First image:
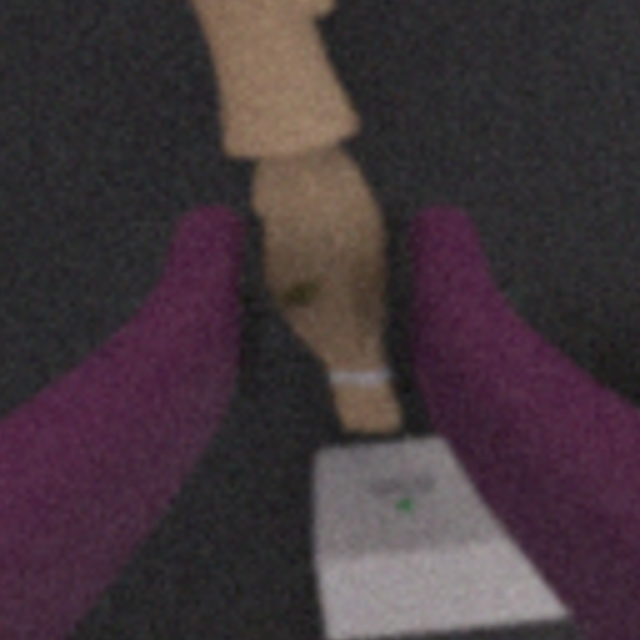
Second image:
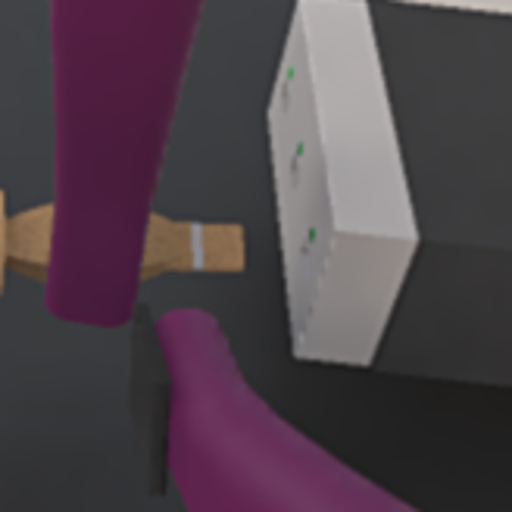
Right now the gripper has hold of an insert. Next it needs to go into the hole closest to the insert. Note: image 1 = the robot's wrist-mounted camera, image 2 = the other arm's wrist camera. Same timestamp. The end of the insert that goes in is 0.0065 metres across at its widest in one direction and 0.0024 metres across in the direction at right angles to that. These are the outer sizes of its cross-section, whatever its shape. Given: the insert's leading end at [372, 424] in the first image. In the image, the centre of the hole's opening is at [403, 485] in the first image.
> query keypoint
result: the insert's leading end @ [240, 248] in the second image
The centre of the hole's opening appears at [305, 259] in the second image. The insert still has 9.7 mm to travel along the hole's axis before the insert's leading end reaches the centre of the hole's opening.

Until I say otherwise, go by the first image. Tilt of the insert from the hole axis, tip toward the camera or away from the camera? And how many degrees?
0.1° away

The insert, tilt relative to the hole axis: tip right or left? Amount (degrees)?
8.1° right

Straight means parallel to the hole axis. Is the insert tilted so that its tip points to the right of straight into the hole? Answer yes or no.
yes

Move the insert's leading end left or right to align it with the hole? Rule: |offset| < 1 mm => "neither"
right

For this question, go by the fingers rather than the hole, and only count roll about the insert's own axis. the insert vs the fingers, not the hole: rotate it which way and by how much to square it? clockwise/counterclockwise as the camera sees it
counterclockwise, 29.4°

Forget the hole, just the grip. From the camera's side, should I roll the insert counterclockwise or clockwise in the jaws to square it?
counterclockwise

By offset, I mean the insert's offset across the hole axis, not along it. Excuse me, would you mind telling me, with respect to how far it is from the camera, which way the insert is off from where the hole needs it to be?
Too near the camera

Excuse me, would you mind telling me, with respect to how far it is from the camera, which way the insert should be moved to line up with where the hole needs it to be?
Farther from the camera

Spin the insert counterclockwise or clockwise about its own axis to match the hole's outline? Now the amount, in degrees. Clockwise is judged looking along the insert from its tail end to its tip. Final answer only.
29.5° counterclockwise

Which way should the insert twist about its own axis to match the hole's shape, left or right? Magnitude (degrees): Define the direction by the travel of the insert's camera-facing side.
29.5° right
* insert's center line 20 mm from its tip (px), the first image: [324, 255]
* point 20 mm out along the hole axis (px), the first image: [386, 323]
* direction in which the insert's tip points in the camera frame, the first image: [0.25, 0.89, 0.37]
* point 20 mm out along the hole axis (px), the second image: [162, 243]
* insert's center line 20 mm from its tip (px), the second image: [95, 245]
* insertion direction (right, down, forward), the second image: [0.99, 0.11, 0.01]
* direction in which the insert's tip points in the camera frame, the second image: [0.99, 0.01, 0.11]
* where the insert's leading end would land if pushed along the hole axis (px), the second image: [311, 256]
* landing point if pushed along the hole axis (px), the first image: [381, 501]
